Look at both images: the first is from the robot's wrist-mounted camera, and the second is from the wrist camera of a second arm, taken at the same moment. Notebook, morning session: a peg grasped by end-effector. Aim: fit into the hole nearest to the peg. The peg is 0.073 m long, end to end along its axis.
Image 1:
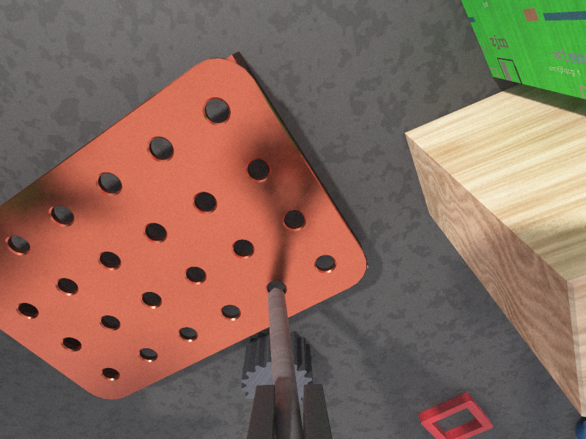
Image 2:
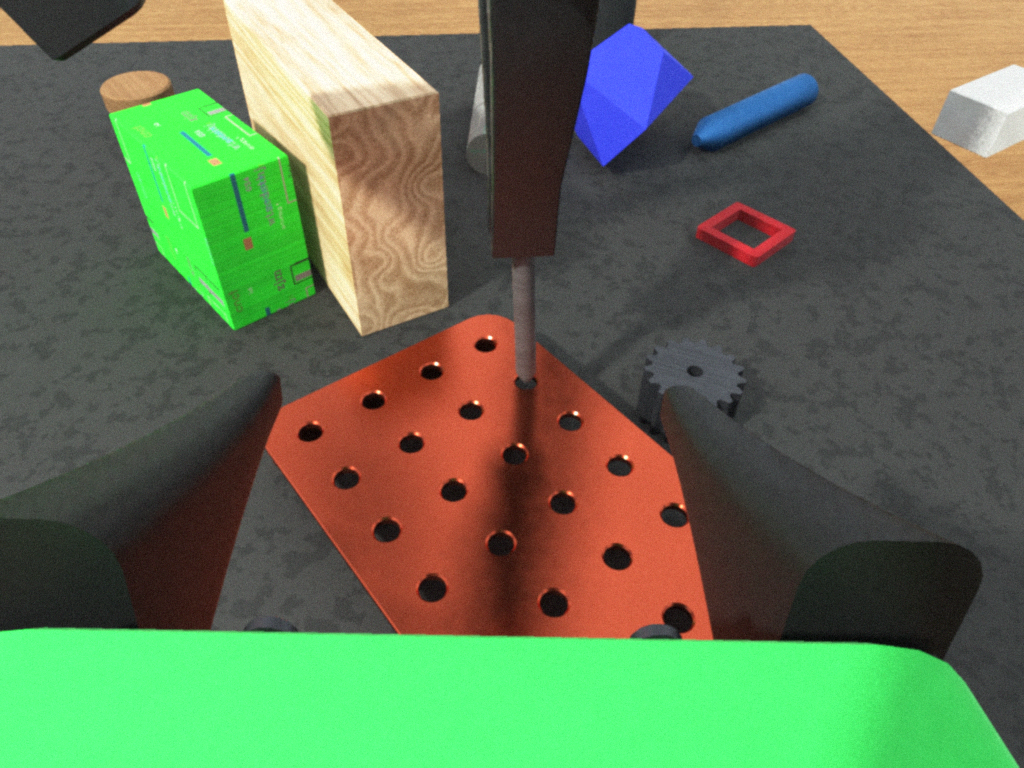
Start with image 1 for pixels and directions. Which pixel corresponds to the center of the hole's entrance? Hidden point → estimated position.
(276,289)
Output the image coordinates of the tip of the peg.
(275,290)
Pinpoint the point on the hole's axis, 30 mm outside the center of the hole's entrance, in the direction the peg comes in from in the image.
(273,343)
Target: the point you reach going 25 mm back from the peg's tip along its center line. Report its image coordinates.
(279,331)
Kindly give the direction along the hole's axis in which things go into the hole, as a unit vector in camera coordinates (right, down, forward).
[-0.03, -0.47, 0.88]
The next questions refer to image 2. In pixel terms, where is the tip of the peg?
(526,380)
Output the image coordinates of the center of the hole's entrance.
(525,380)
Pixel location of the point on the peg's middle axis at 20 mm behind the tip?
(525,335)
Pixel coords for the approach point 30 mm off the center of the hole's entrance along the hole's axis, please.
(529,316)
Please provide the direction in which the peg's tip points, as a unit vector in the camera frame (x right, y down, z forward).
[0.03, 0.76, 0.64]
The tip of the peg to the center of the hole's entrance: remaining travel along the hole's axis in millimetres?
0 mm
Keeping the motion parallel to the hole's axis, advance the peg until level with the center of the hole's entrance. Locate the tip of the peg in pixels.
(526,381)
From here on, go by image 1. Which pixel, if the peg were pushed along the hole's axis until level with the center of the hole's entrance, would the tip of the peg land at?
(275,289)
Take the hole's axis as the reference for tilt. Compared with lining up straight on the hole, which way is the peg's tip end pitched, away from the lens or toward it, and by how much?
Away from the lens, 3°
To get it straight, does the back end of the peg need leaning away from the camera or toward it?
Away from the camera
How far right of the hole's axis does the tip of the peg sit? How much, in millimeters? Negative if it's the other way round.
0
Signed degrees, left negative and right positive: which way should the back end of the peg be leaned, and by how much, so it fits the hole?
-5°
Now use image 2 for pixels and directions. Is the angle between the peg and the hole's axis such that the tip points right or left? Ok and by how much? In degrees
3 degrees right
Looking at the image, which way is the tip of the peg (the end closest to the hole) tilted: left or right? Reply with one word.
right
